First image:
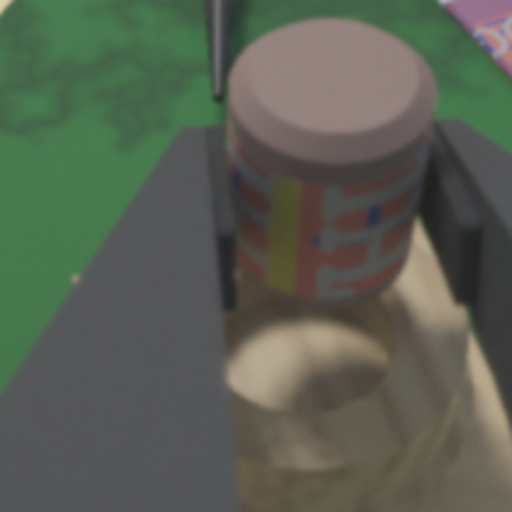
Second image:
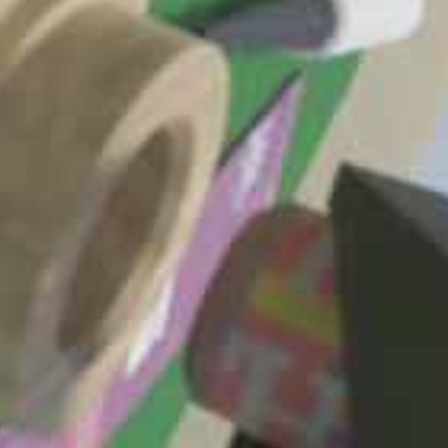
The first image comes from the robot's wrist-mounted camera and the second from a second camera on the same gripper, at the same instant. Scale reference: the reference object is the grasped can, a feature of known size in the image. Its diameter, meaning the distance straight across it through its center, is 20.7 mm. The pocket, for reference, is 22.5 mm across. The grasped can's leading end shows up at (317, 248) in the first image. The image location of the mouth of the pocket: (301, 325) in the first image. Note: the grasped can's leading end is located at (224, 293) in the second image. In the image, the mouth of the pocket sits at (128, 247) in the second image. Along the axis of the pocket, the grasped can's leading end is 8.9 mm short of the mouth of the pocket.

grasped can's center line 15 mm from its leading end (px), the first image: (325, 158)
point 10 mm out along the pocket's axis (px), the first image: (305, 271)
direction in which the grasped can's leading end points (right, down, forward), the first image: [0.03, 0.66, 0.75]
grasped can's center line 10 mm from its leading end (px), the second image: (322, 340)
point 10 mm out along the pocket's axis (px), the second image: (226, 293)
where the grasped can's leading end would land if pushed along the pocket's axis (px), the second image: (139, 254)
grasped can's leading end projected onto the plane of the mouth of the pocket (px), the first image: (312, 296)

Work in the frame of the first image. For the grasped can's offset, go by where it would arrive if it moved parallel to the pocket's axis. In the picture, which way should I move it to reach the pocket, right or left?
left

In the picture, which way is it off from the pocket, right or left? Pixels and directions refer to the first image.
right

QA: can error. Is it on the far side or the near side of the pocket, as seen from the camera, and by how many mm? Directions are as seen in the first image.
Far side, 4.4 mm

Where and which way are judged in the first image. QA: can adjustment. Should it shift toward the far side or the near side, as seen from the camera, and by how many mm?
Near side, 4.4 mm
